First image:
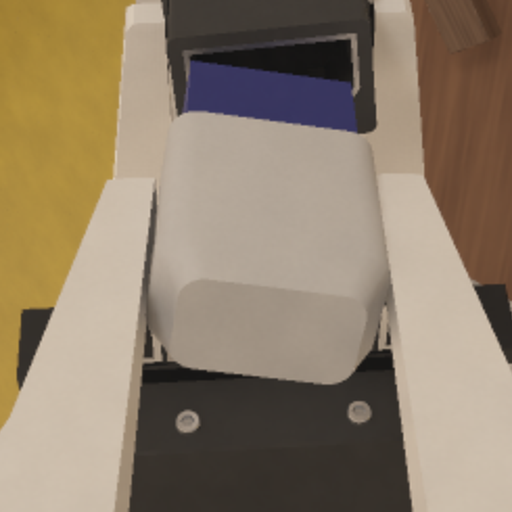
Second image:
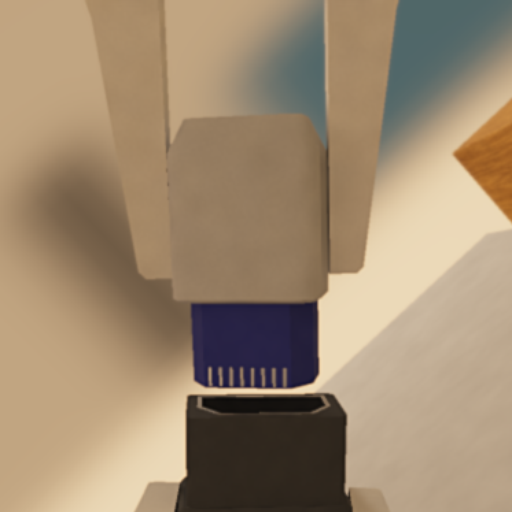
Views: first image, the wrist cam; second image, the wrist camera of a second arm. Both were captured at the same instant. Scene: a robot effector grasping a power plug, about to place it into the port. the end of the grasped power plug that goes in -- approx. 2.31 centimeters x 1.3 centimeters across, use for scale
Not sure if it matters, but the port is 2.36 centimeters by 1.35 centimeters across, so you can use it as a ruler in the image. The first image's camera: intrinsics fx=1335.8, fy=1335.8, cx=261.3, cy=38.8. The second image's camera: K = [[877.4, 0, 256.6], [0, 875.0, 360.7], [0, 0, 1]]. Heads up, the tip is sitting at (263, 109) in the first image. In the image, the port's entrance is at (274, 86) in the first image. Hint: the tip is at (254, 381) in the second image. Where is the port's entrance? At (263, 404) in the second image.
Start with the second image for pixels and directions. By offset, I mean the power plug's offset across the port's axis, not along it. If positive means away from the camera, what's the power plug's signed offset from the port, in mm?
-0.9 mm
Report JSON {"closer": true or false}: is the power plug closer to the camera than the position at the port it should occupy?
{"closer": true}
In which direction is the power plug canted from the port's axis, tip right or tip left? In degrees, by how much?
Right, 2 deg
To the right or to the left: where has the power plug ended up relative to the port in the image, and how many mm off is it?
To the left, 1.7 mm
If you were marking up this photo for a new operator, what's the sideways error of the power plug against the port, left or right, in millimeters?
Left, 1.7 mm
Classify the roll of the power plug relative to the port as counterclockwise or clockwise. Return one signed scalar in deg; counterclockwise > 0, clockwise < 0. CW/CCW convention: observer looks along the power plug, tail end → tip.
-15
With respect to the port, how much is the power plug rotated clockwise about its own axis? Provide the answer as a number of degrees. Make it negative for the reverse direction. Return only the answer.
+15
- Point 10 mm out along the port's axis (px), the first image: (277, 122)
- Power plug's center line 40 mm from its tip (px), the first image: (266, 286)
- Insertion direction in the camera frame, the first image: [-0.04, -0.47, 0.88]
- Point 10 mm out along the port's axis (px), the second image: (263, 353)
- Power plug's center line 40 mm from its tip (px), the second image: (248, 165)
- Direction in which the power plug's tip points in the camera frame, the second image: [0.03, 0.98, 0.19]
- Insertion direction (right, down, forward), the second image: [0.00, 0.98, 0.18]
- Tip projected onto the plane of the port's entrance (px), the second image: (254, 405)
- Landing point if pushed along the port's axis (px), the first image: (262, 92)
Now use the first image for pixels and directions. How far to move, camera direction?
0.9 mm toward the camera.
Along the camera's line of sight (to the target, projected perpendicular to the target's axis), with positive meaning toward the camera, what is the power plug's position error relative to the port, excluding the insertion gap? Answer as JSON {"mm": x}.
{"mm": -0.9}
